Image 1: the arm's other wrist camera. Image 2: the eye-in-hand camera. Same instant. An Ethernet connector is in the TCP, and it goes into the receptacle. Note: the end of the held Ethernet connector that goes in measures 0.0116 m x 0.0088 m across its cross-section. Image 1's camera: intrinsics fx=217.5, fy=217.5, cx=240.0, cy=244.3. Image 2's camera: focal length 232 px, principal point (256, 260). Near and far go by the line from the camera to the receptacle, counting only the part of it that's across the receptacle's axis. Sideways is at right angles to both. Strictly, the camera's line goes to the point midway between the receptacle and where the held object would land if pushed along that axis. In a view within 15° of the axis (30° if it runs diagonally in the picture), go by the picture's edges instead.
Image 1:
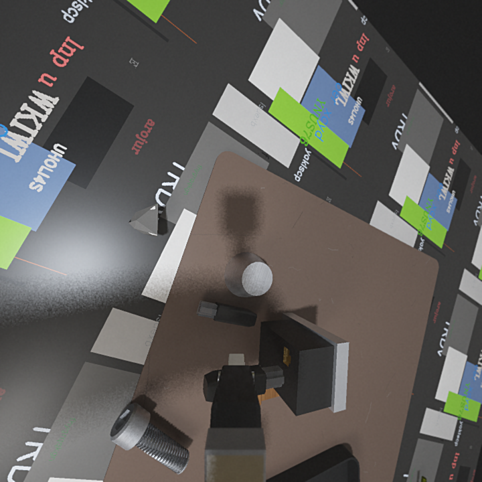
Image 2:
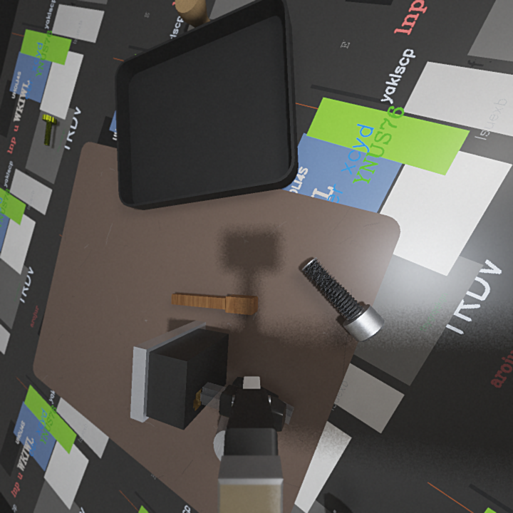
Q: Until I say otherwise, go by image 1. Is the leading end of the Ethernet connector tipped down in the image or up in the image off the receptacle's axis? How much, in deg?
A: Down, 1°
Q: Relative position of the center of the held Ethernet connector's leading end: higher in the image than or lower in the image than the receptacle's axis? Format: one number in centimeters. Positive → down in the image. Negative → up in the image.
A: +1.2
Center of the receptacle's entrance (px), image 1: (286, 356)
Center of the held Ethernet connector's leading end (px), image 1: (280, 375)
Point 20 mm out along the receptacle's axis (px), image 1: (262, 359)
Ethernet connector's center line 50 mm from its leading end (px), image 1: (212, 386)
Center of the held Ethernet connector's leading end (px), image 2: (204, 392)
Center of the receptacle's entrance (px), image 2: (198, 399)
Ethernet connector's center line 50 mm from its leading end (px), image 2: (275, 414)
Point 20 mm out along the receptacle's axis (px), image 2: (223, 407)
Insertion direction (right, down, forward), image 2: [-0.94, -0.06, 0.34]
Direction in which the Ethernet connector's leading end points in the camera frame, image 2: [-0.94, -0.08, 0.33]
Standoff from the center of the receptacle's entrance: 0.8 cm
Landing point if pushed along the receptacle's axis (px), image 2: (194, 389)
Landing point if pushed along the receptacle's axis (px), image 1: (289, 373)
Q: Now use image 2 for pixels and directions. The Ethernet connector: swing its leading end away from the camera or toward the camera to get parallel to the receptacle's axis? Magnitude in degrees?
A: Away, 1°
